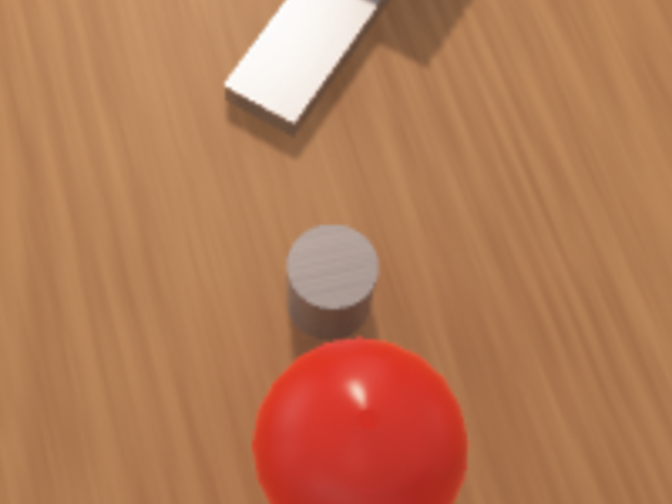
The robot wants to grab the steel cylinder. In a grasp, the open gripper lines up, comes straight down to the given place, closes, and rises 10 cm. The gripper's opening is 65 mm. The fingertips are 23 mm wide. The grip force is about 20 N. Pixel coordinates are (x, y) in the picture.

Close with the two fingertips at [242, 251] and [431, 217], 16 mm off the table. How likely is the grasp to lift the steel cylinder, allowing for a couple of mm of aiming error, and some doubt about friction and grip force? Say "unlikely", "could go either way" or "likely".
could go either way
